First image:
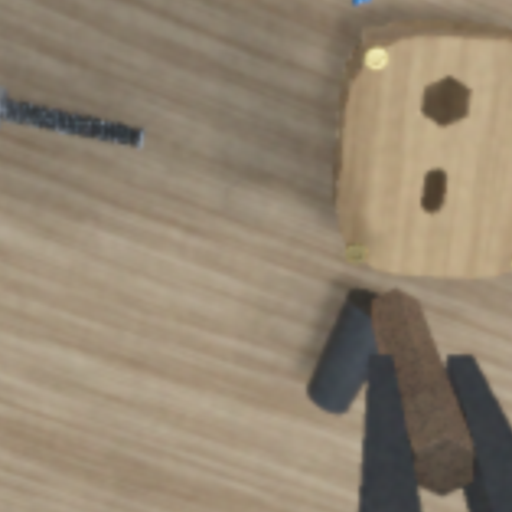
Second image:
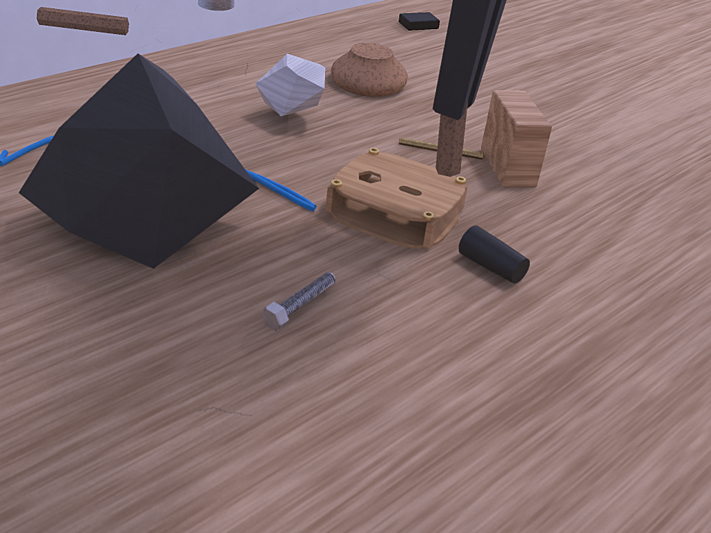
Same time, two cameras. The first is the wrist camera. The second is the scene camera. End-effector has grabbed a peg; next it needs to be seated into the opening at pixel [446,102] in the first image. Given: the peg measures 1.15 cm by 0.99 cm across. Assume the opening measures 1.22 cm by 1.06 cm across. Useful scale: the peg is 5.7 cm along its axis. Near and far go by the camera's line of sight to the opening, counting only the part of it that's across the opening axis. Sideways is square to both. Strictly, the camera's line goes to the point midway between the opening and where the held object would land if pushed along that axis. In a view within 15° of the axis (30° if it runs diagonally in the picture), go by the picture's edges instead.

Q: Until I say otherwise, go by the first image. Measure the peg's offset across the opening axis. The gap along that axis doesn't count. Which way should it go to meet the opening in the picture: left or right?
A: Right

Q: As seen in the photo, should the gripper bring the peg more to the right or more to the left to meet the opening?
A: It should bring it more to the right.

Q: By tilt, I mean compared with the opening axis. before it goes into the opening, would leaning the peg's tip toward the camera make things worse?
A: no

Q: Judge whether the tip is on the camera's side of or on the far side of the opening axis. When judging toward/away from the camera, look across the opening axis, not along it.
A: far side

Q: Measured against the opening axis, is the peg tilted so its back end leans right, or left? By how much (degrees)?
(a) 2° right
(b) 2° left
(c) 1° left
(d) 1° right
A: a
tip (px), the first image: (394, 311)
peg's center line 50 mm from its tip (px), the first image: (436, 443)
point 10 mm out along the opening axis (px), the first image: (454, 116)
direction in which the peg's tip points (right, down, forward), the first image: [-0.01, -0.27, 0.96]
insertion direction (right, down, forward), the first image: [-0.01, -0.35, 0.94]
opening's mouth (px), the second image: (369, 176)
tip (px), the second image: (447, 171)
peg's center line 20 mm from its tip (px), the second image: (451, 129)
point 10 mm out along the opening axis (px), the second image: (372, 158)
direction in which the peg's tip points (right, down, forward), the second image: [-0.03, 0.84, 0.55]
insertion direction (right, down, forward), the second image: [-0.10, 0.81, 0.57]
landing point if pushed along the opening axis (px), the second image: (440, 212)
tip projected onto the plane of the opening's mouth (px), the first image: (383, 264)

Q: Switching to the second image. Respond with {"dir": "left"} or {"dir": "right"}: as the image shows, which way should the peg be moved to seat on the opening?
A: {"dir": "left"}

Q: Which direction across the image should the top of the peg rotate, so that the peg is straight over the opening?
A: Right
